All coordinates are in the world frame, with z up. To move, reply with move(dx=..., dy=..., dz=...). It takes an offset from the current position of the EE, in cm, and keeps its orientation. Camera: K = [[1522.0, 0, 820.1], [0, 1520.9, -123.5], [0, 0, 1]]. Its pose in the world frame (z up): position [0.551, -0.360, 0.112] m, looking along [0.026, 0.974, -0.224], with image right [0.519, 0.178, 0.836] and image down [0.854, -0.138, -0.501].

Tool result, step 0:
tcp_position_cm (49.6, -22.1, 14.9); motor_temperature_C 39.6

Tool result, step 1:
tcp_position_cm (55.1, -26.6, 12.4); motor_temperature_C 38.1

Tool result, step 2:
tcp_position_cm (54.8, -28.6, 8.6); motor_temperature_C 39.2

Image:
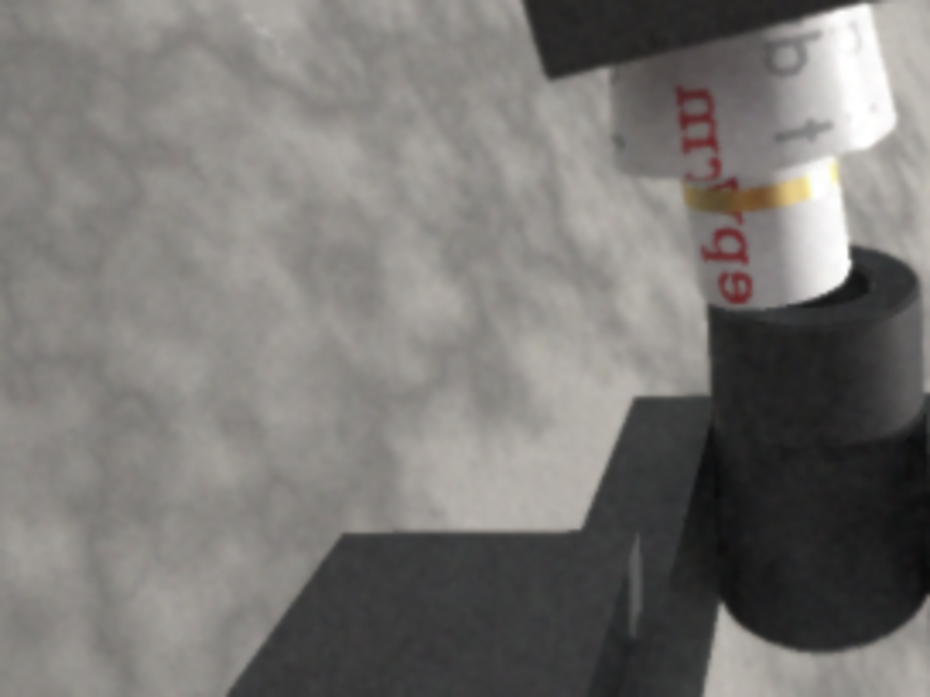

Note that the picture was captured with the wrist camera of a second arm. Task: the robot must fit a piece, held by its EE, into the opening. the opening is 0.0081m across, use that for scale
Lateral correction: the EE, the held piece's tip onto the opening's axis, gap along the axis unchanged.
move(dx=-0.2, dy=2.9, dz=-0.3)
